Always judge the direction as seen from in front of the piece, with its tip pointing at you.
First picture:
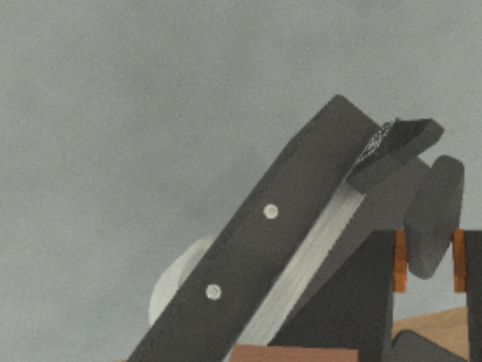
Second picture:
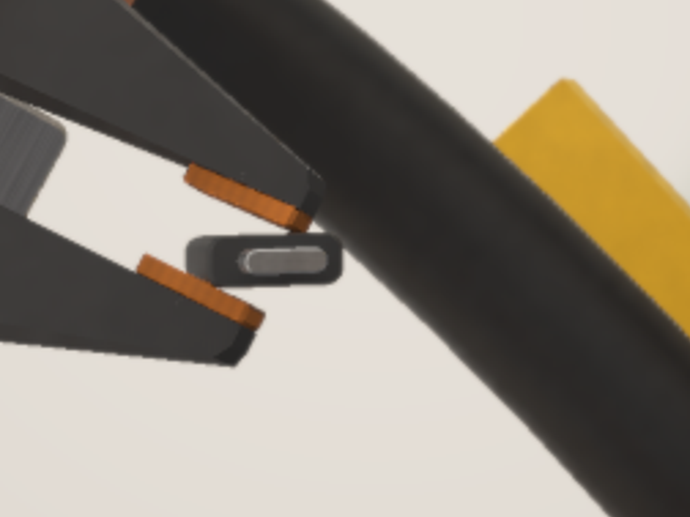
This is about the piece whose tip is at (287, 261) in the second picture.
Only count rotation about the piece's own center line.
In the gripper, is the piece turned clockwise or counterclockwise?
counterclockwise
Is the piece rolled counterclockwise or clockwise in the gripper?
counterclockwise
